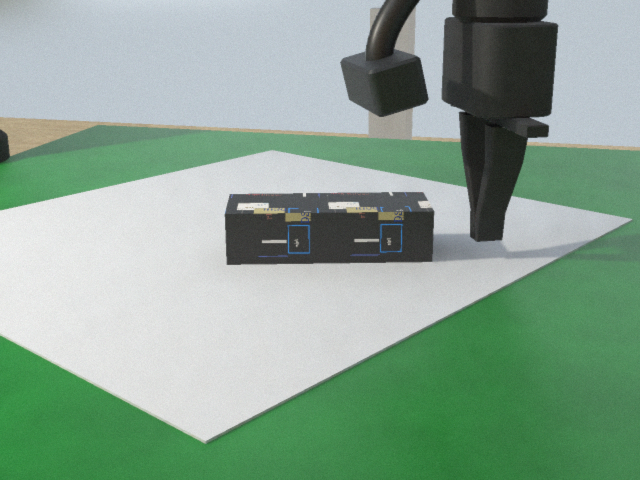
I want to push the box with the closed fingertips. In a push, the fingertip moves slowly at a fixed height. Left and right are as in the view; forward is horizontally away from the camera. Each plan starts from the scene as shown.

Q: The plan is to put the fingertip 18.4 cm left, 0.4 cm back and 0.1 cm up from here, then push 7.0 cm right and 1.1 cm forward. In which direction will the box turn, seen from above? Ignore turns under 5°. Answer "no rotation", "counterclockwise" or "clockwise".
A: no rotation

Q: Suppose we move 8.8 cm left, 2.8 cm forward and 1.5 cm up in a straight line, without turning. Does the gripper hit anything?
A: Yes

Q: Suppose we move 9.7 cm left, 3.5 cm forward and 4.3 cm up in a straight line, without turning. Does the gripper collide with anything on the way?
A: Yes

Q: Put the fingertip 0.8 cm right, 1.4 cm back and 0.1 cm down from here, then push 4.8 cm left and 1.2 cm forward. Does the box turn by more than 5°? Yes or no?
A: No

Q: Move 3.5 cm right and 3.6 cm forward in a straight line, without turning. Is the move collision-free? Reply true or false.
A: true

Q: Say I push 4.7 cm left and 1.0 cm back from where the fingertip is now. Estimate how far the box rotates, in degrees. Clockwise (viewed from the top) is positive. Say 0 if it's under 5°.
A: 8

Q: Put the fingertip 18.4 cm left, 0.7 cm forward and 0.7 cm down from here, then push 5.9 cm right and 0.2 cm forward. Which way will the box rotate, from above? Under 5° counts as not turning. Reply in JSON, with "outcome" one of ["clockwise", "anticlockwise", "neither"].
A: {"outcome": "neither"}

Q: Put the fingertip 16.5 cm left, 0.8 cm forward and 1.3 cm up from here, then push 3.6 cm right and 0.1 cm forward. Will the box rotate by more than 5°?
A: No

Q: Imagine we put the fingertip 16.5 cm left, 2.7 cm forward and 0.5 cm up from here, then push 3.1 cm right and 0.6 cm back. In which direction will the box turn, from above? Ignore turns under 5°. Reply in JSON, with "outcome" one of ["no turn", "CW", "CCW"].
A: {"outcome": "no turn"}

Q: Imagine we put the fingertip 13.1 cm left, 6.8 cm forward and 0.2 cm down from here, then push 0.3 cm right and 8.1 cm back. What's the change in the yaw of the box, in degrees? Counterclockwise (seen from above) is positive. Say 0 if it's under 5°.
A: 41

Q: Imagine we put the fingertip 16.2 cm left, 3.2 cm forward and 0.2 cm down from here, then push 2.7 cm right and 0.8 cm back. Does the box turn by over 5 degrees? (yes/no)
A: no

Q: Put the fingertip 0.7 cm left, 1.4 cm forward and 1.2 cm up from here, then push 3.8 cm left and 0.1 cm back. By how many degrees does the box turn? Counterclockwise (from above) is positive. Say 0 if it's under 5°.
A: 0

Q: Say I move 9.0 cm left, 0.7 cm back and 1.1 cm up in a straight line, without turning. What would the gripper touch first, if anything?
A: The box
